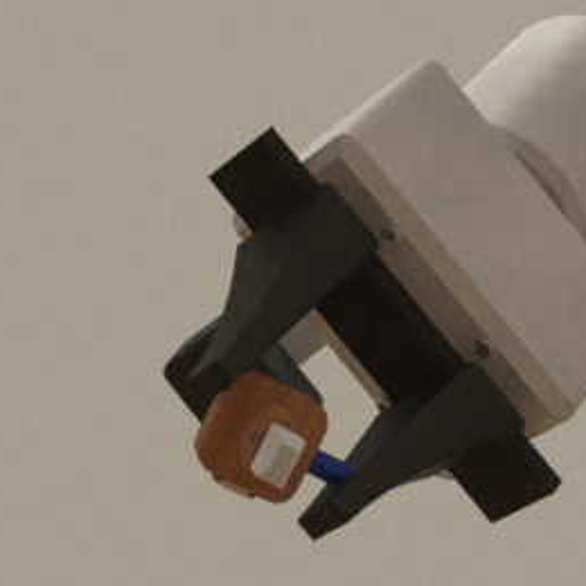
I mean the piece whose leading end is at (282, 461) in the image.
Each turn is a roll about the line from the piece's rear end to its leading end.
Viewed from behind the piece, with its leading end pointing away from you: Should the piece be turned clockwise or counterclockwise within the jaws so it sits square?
counterclockwise
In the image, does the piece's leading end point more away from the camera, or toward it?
toward
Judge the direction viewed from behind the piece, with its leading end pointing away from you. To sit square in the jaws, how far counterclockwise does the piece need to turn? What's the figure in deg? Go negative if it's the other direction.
23
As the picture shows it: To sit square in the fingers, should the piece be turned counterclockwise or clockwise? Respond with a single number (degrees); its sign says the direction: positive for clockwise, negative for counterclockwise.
23
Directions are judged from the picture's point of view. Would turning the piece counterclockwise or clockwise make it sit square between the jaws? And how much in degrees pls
23 deg clockwise
